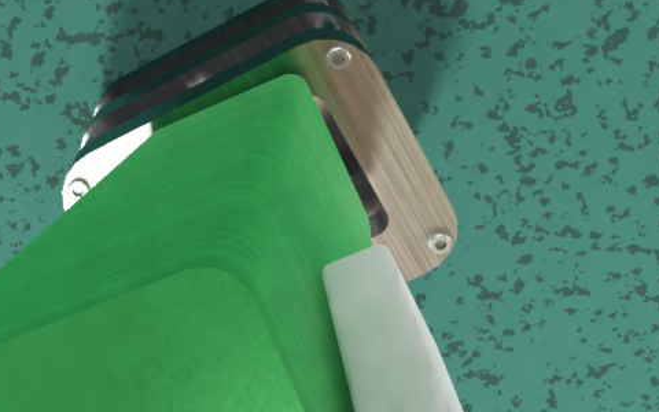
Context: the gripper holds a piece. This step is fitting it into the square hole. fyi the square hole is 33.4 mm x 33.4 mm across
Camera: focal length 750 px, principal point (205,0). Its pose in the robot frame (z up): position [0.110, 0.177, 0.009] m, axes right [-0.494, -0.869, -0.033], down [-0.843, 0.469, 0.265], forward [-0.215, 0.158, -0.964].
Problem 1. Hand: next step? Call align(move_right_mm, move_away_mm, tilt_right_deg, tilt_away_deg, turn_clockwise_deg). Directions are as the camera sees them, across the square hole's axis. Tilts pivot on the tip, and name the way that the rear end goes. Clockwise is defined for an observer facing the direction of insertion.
align(4.3, 6.1, 7, 14, -3)
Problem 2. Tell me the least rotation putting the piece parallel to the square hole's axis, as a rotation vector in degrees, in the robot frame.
[1, -15, 0]
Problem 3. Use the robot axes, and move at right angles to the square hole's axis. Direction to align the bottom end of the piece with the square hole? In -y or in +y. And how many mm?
-y, 1.5 mm
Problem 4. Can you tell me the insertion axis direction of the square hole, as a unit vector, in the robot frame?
[0.00, 0.00, -1.00]
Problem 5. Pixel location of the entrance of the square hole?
(279,197)
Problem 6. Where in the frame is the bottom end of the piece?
(256,183)
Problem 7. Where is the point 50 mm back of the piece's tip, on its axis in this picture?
(213,297)
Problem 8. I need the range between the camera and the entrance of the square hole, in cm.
15.3 cm
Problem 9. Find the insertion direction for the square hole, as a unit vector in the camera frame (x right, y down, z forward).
[0.03, -0.26, 0.96]
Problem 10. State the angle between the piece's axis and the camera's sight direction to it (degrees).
17 deg
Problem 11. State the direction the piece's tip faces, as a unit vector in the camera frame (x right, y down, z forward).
[0.17, -0.04, 0.98]
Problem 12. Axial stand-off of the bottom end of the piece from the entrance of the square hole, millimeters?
4.8 mm
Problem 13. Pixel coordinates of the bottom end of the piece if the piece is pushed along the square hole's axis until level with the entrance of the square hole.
(255,170)
